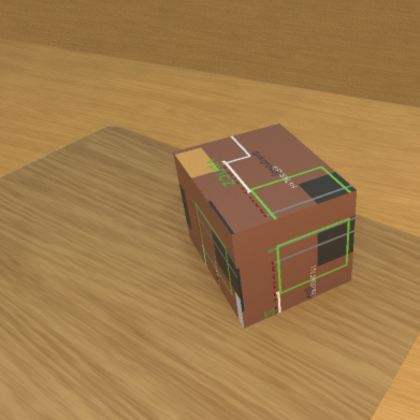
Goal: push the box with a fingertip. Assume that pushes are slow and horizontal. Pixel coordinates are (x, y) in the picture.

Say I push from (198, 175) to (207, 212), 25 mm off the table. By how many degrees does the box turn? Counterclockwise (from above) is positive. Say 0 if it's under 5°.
18
